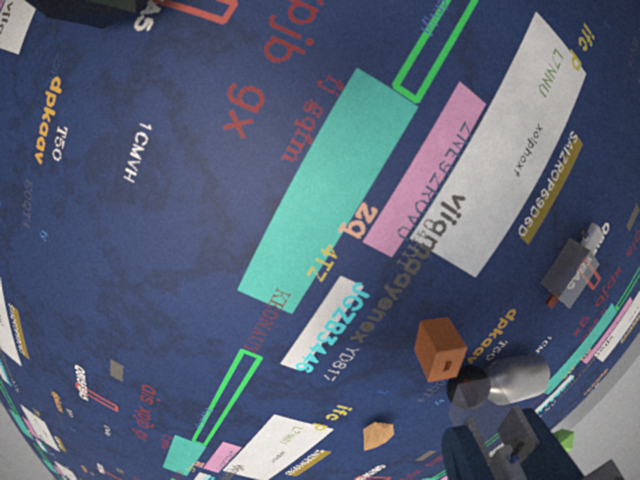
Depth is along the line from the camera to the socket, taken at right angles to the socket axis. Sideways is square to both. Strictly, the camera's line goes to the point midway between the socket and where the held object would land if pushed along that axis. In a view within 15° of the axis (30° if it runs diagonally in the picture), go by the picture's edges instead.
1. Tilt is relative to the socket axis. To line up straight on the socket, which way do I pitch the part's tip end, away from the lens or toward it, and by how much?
Toward the lens, 5°
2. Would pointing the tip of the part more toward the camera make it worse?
No
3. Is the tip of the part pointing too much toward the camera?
No
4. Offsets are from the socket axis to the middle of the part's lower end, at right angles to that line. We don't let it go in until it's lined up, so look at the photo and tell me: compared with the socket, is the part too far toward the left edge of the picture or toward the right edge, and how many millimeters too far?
Toward the right edge, 2.6 mm
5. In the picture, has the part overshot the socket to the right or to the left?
It has overshot to the right.
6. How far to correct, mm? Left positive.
2.6 mm
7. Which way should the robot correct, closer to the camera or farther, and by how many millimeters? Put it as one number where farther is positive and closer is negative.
-2.0 mm
